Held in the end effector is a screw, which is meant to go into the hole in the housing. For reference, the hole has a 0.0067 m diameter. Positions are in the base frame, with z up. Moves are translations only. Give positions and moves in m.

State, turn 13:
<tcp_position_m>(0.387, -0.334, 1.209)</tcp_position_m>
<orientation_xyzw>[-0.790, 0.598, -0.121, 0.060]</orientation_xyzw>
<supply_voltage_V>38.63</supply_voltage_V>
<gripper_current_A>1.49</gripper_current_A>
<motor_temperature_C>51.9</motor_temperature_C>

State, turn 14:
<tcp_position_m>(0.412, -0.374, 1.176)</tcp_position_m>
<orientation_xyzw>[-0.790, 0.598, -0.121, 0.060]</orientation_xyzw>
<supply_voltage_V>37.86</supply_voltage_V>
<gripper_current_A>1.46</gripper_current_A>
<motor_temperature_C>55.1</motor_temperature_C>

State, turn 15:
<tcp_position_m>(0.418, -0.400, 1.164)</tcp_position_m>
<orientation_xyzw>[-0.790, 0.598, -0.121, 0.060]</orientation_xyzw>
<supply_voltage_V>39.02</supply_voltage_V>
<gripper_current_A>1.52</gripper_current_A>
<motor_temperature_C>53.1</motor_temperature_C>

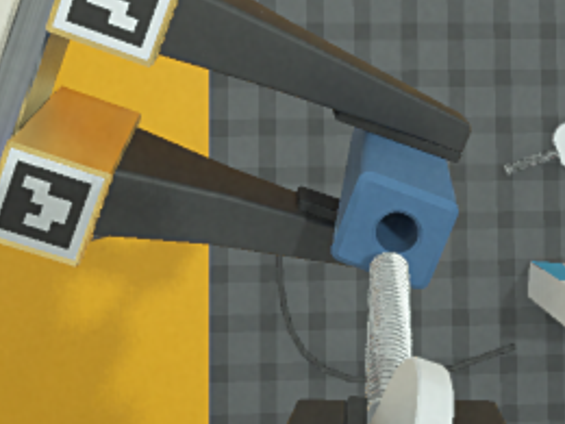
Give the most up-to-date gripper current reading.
1.52 A

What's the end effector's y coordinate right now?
-0.400

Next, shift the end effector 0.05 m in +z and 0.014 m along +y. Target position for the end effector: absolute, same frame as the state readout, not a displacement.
(0.418, -0.386, 1.214)
